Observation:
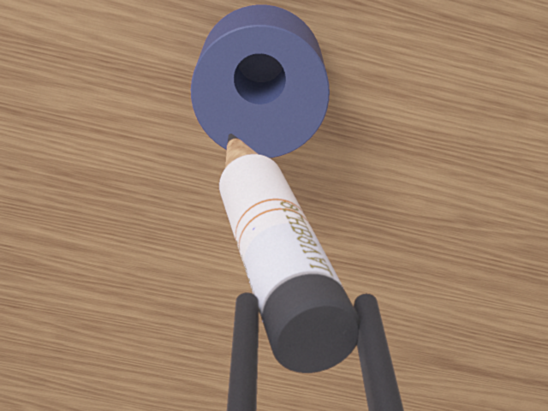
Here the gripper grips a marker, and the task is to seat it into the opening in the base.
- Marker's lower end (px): [230, 136]
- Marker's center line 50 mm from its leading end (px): [259, 203]
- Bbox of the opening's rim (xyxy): [233, 53, 285, 104]
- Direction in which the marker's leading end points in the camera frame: [-0.22, -0.47, 0.86]
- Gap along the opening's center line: 67 mm
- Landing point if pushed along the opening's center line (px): [239, 78]
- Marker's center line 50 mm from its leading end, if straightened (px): [220, 203]
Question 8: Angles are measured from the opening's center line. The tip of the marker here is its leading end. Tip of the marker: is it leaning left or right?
Left.
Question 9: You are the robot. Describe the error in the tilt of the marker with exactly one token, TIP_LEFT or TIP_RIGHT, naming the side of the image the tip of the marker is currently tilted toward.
TIP_LEFT
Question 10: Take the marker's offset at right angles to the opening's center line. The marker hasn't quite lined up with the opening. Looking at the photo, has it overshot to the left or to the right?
It has overshot to the left.
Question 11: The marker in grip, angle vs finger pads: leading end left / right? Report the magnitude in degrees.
Left, 12°
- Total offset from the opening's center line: 9 mm
